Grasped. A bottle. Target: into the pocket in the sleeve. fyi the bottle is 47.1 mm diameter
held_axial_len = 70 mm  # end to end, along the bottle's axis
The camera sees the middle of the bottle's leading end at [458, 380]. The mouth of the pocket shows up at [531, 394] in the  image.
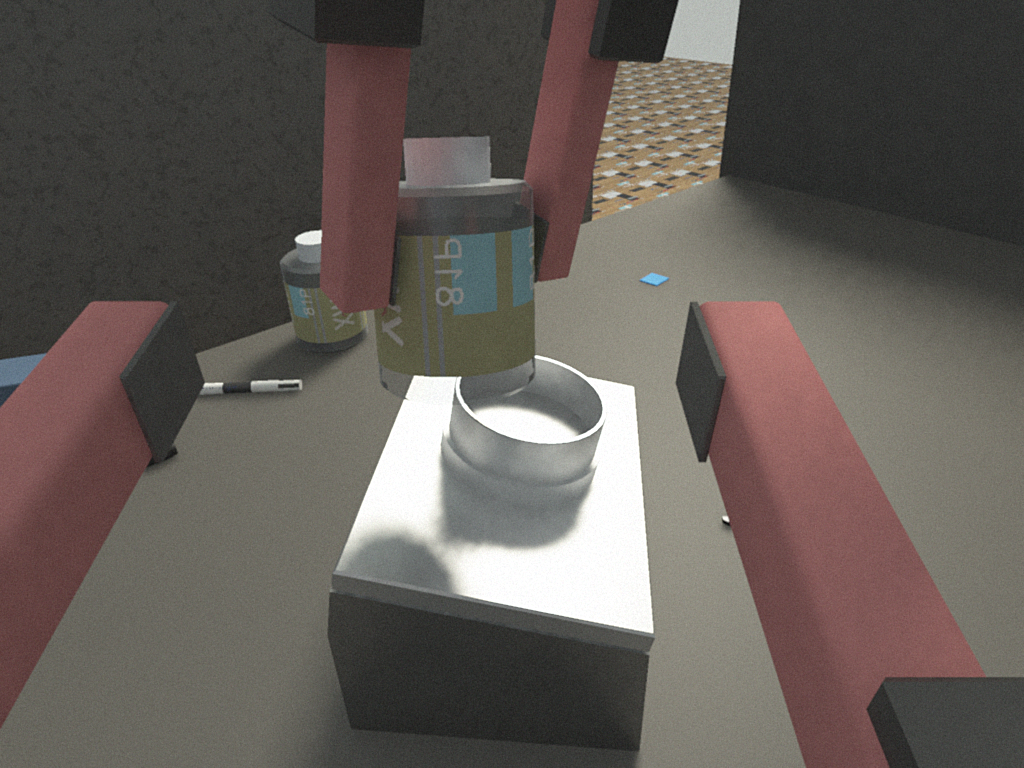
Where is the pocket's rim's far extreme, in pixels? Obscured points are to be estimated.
[536, 357]

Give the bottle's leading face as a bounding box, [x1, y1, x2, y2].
[387, 360, 528, 405]

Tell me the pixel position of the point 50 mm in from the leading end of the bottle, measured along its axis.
[450, 213]

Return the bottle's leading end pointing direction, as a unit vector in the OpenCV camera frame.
[0.02, 0.95, 0.31]

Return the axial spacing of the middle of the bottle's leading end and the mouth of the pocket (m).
0.016 m

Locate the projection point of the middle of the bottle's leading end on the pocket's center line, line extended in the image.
[540, 355]

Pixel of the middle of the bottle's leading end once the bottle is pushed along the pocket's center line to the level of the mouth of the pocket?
[451, 422]

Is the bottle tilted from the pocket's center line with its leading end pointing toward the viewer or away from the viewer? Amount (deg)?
Toward, 14 degrees

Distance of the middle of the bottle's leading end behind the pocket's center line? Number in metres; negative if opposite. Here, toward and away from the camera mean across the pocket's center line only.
-0.024

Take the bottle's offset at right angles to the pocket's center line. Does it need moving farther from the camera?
Yes.

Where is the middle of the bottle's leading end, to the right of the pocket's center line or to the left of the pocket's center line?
Left

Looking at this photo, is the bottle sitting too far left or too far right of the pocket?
It's sitting too far left.

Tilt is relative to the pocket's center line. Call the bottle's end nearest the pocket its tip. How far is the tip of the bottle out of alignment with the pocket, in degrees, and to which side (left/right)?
12 degrees, right
